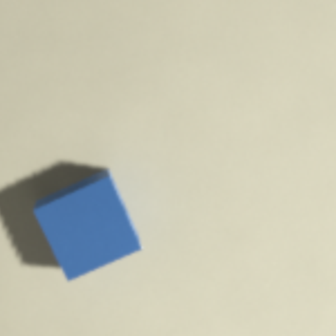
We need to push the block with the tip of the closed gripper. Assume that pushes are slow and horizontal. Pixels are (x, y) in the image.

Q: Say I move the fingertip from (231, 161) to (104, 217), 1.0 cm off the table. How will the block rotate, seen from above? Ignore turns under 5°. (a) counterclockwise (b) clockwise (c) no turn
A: c
